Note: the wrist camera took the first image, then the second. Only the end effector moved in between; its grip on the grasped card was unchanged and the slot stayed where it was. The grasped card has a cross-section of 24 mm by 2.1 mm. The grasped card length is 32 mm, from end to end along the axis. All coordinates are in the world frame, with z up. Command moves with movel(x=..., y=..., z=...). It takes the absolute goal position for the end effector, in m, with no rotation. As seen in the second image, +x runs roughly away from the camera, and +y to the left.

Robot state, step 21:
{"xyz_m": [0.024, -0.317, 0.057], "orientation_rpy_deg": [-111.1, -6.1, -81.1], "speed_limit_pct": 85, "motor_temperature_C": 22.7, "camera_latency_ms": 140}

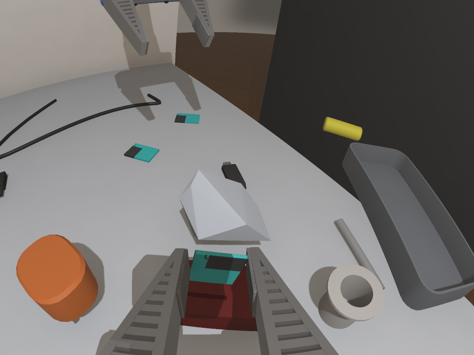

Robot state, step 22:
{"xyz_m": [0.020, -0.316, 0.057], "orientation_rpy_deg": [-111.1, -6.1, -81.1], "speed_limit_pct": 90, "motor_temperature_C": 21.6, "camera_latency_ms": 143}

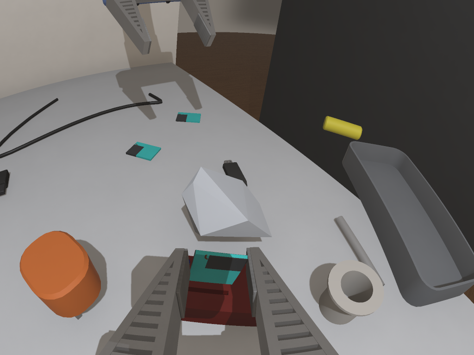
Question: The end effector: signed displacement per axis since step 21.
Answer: [-0.004, 0.001, 0.000]
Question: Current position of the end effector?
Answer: [0.020, -0.316, 0.057]
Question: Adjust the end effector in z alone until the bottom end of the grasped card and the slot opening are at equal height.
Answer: movel(x=0.020, y=-0.316, z=0.044)
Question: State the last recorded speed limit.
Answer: 90%
